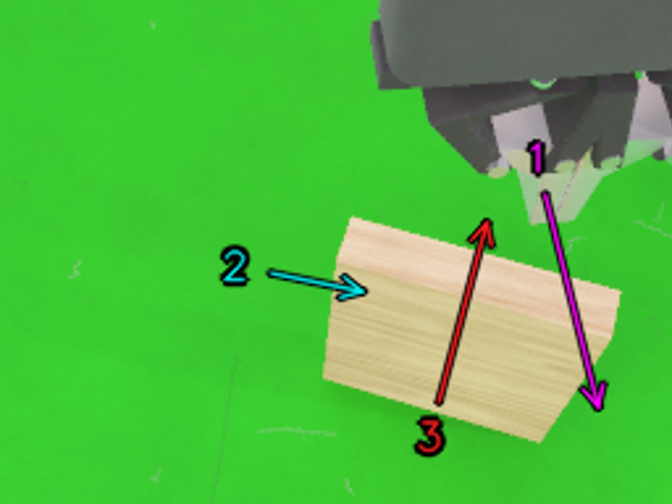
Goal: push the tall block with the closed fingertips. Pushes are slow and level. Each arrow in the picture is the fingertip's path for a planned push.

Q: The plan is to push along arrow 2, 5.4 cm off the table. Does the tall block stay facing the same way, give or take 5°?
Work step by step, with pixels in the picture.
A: The push goes from (270, 273) to (362, 291).
In the picture, it goes mostly right.
The center of mass is at (454, 339). Projected to the push's height, it's at (464, 311).
The push's line passes through the center of mass.
Pushing right, through the center of mass, slides it with almost no turn.
Answer: Yes
